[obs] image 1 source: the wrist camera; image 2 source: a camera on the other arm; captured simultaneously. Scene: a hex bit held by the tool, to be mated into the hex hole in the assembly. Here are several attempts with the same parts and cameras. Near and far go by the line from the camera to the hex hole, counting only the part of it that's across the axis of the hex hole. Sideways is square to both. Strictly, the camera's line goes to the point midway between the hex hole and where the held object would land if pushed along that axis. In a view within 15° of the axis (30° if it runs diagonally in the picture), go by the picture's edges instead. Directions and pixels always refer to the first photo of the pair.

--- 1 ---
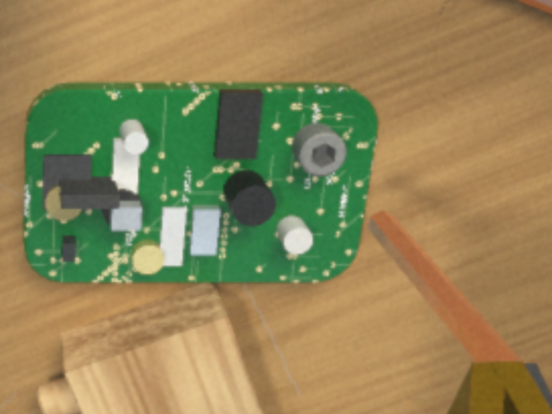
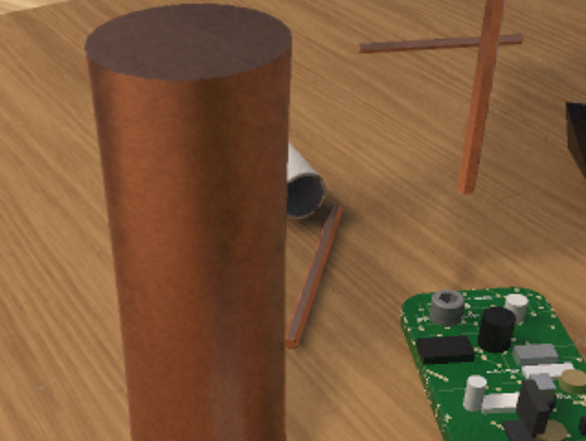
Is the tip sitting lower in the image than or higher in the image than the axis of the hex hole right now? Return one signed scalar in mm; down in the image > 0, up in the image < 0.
0.0
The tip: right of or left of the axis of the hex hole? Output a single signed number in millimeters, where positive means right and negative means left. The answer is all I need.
0.0
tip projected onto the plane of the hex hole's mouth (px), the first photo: [323, 155]

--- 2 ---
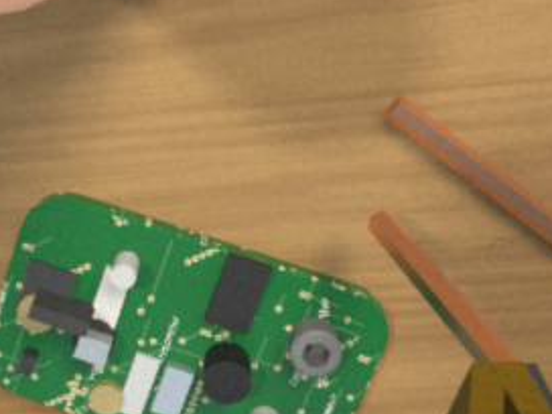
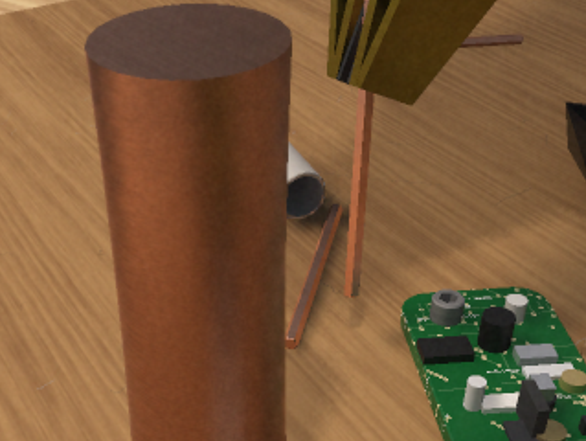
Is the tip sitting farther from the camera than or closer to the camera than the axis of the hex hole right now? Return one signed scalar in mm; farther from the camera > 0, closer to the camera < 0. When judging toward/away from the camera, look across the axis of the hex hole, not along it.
-17.5
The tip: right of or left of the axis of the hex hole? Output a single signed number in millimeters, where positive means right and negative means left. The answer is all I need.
13.4
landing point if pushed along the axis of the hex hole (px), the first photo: [377, 217]

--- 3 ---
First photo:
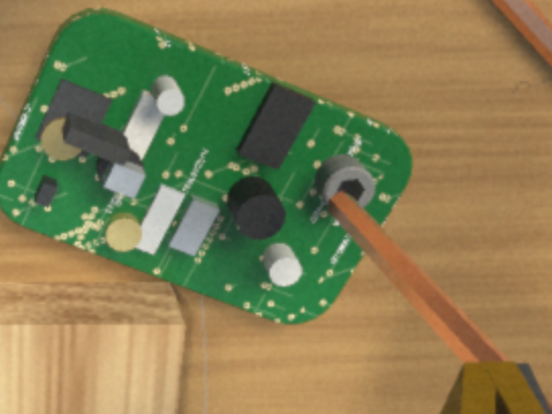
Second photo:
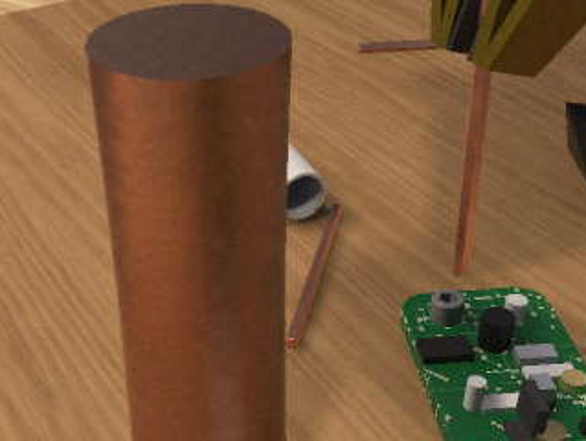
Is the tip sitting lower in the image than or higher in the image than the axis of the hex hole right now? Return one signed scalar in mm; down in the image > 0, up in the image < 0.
-2.5
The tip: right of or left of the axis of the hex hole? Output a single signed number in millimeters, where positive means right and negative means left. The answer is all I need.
-4.9
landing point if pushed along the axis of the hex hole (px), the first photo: [318, 174]

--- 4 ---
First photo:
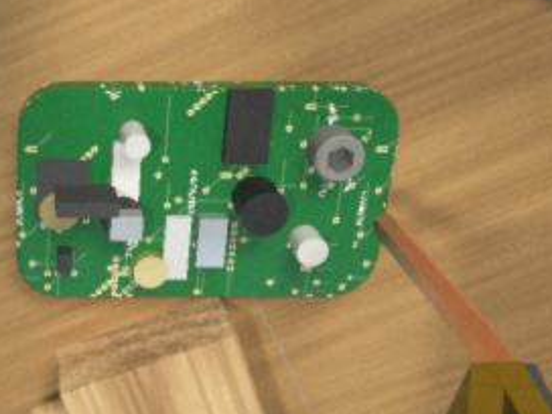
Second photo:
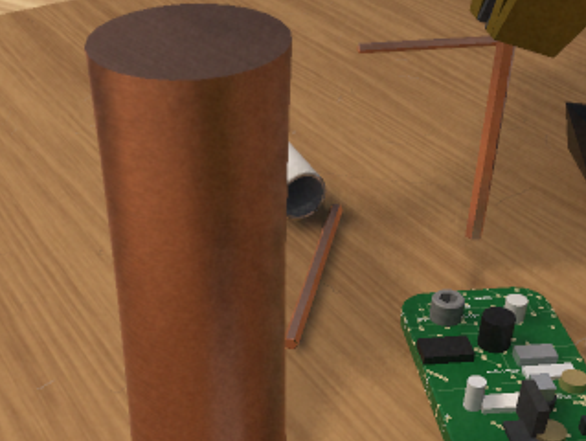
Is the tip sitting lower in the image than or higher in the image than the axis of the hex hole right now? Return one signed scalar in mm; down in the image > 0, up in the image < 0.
4.1
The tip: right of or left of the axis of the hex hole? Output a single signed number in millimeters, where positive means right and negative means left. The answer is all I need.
2.2
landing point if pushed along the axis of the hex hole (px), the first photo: [351, 186]

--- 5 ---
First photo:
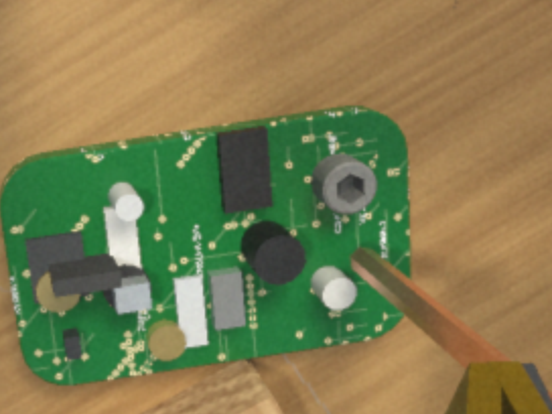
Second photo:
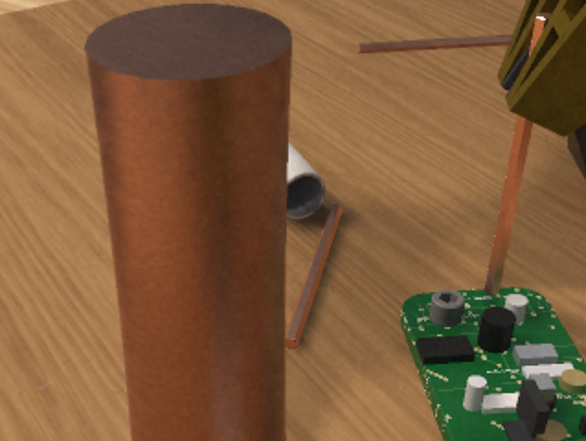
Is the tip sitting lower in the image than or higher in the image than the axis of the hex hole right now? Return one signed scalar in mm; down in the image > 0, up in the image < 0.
9.7
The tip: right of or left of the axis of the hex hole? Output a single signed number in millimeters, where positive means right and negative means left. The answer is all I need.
2.5
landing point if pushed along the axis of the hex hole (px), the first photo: [361, 258]
